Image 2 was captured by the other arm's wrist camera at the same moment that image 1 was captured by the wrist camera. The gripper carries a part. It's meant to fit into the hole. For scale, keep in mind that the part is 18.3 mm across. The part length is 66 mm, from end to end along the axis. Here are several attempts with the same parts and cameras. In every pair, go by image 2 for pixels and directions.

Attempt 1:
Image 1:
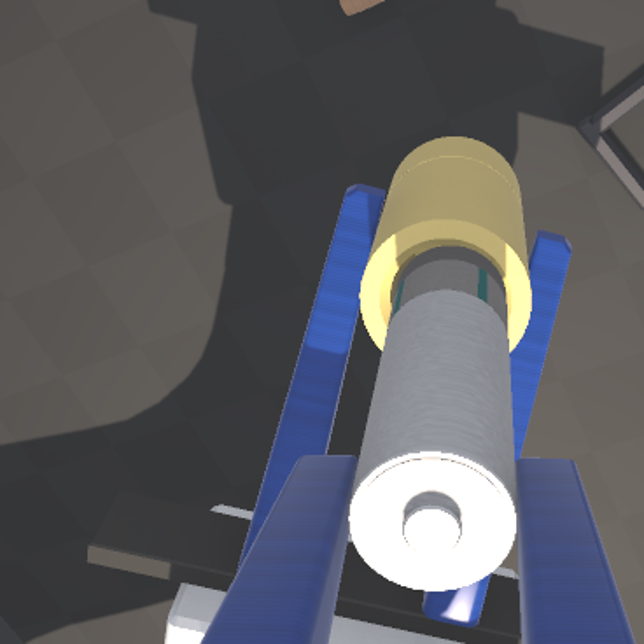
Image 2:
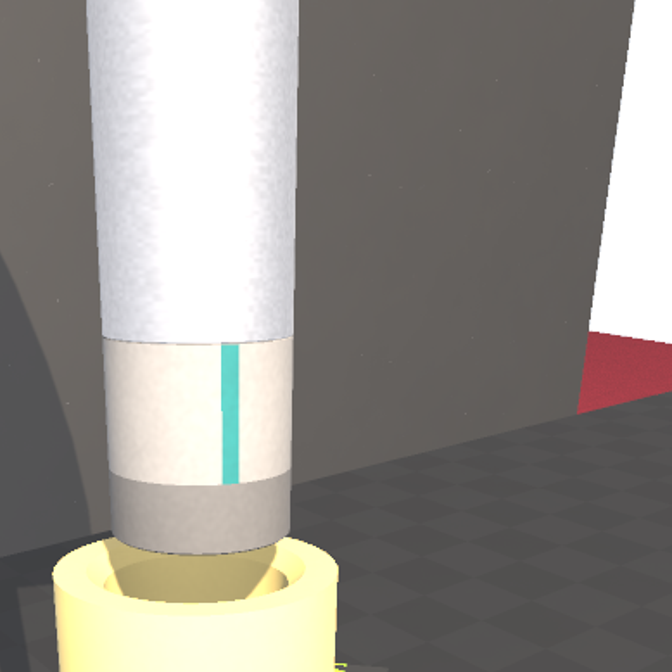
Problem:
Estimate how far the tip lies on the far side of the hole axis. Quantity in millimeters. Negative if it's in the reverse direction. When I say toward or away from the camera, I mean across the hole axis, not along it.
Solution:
+2.2
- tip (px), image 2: (201, 531)

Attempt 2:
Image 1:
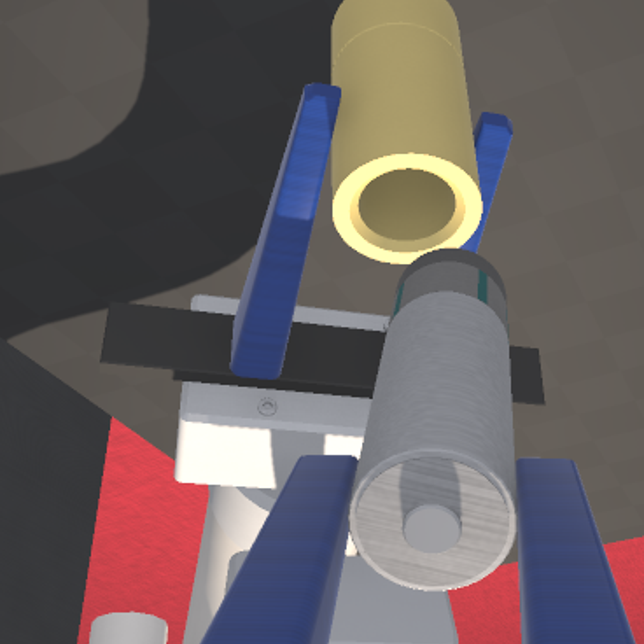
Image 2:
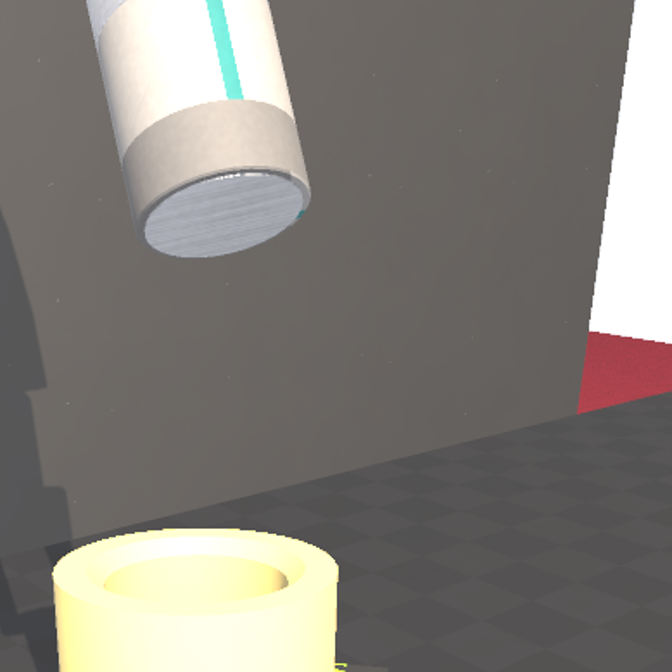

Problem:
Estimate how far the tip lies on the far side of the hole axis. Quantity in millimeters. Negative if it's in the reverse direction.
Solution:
+12.3
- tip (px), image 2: (224, 219)

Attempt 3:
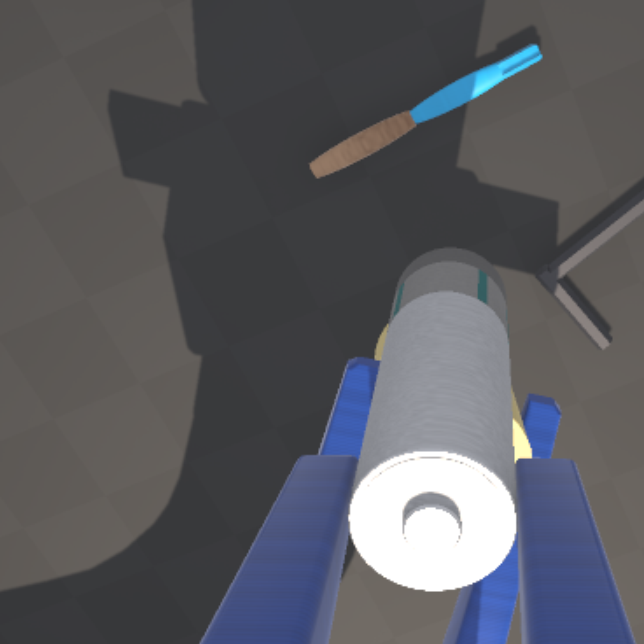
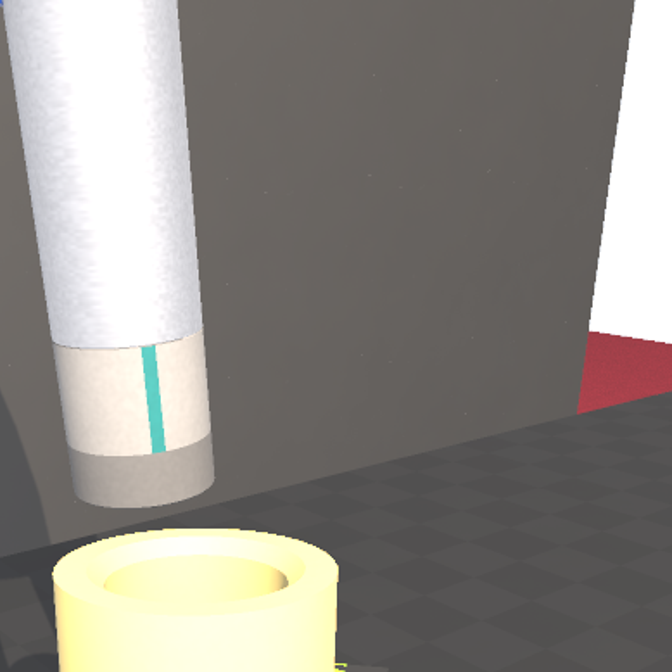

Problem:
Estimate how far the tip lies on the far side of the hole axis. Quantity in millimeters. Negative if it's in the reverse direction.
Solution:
+31.3
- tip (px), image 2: (145, 485)

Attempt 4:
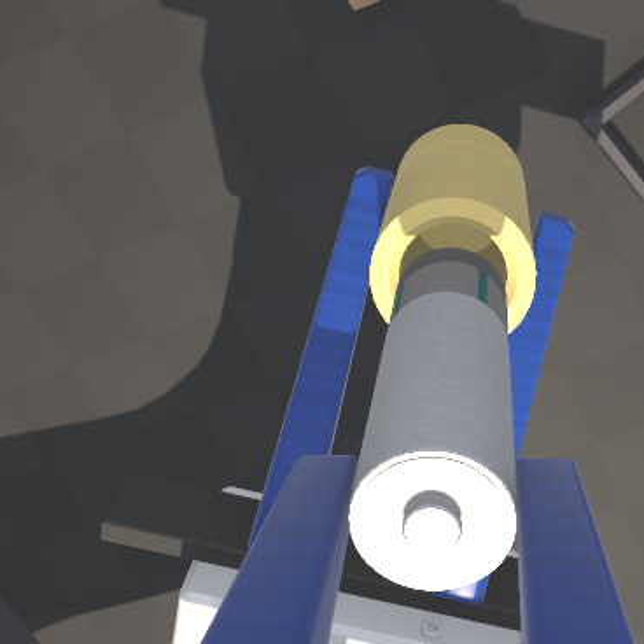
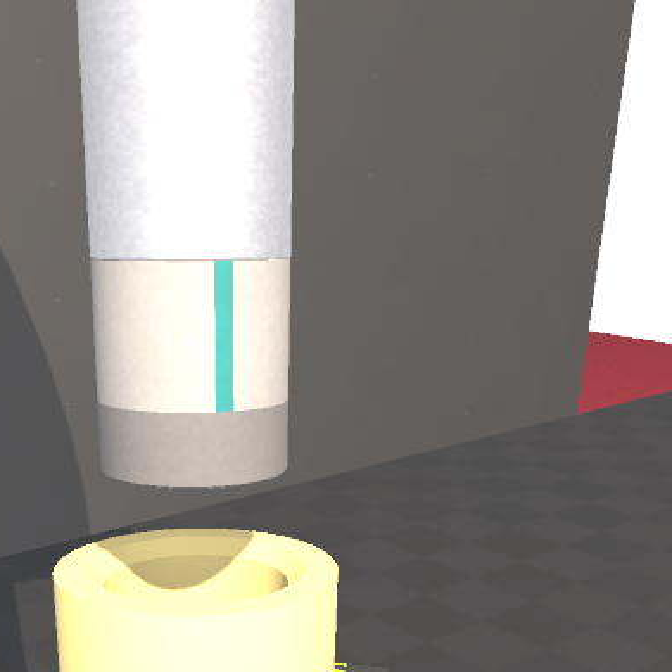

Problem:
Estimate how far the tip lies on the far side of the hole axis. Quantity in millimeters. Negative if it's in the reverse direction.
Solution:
0.0
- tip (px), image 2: (194, 469)
